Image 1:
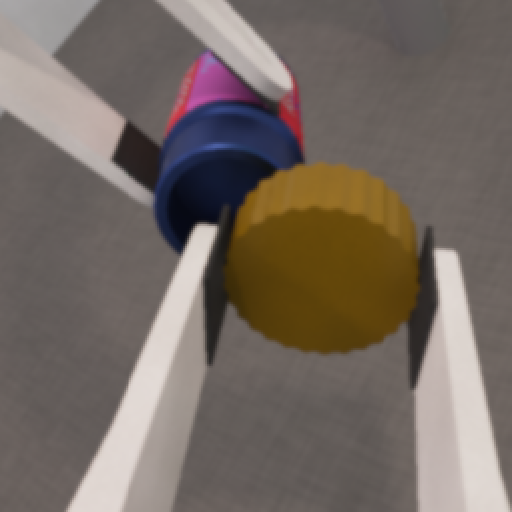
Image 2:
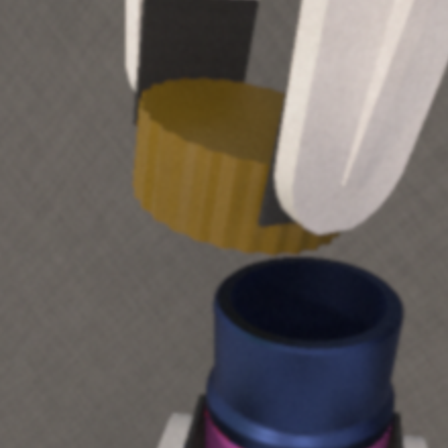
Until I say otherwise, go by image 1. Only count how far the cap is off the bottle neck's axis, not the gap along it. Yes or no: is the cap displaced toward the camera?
No
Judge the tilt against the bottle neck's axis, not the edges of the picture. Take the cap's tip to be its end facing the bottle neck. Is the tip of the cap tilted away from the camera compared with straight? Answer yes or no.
no
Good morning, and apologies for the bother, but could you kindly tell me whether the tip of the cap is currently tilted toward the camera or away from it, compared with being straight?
Toward
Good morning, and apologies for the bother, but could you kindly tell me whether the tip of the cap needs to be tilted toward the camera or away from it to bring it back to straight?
Away
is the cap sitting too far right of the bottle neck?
yes
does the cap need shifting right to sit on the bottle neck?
no
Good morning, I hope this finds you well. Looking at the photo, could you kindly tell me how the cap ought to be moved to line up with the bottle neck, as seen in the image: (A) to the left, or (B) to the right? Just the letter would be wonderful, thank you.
A
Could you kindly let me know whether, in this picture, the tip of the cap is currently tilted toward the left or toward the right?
The tip is tilted toward the right.
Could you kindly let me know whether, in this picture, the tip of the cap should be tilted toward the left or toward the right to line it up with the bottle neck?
The tip should be tilted toward the left.
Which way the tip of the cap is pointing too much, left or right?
It points too much to the right.
